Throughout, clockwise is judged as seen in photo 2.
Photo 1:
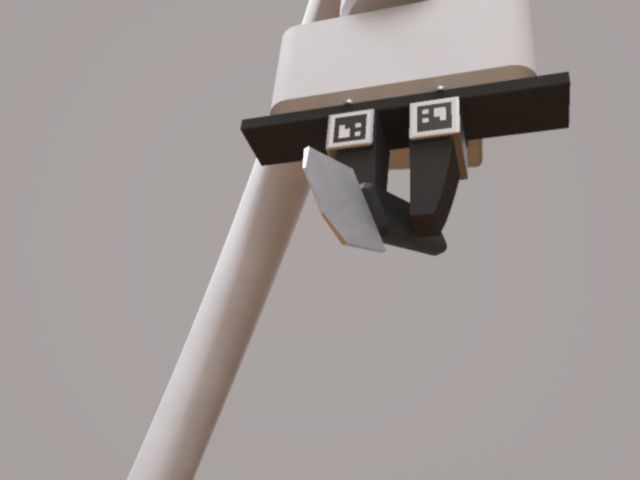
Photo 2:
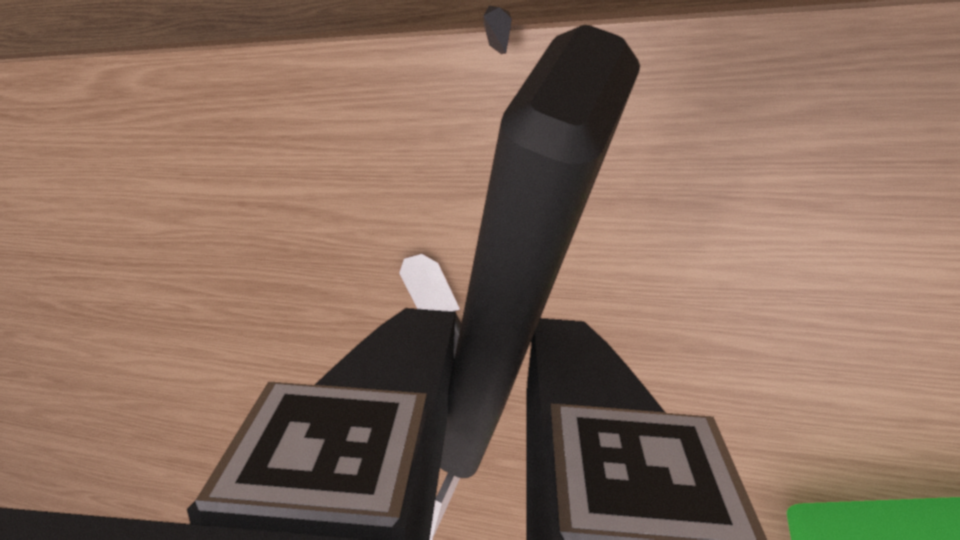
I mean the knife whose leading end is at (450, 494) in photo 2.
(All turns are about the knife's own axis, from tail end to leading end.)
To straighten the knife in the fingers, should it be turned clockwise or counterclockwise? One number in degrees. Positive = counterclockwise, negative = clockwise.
+19

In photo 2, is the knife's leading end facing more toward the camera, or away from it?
Away

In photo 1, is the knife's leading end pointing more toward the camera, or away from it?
Toward
